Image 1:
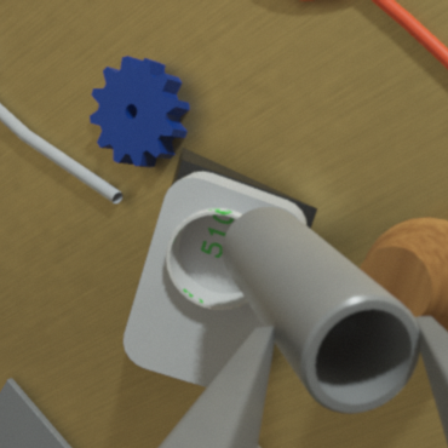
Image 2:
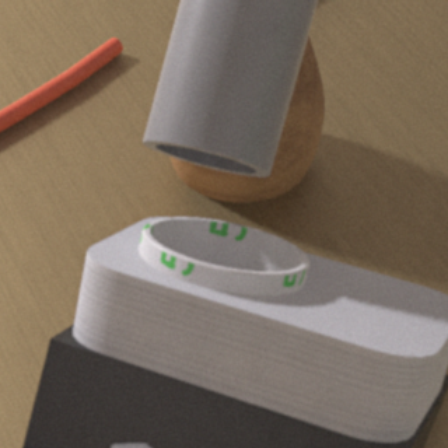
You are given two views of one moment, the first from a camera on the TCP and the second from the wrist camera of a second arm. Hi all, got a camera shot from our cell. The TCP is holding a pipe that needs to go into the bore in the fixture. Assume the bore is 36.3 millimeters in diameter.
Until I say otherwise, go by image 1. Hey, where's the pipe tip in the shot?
x=266, y=249
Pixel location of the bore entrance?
x=218, y=261
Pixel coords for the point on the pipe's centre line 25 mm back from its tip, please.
x=285, y=270
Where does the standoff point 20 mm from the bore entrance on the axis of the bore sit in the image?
x=209, y=274
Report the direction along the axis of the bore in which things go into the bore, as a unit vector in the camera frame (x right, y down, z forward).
[-0.07, -0.28, 0.96]
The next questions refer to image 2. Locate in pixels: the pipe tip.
x=205, y=159
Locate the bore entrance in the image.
x=226, y=244
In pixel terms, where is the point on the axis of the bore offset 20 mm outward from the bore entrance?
x=245, y=160
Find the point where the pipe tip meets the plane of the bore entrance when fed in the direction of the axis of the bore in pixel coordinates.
x=194, y=215
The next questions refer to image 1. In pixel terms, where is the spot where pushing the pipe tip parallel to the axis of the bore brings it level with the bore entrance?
x=269, y=241
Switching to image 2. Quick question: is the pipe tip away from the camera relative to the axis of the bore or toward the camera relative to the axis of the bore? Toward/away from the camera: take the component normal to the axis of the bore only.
away
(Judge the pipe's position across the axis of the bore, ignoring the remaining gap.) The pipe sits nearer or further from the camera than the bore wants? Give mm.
Further, 19 mm.
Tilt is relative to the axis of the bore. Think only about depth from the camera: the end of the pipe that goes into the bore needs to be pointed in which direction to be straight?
Away from the camera
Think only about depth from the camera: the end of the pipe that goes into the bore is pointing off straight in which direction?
Toward the camera
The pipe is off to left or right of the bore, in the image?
Left
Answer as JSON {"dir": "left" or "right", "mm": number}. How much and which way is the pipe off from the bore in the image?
{"dir": "left", "mm": 9}
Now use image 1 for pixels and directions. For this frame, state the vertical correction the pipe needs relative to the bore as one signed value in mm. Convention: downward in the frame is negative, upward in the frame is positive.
-7 mm
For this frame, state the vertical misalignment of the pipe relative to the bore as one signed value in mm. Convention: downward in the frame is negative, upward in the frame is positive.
+7 mm
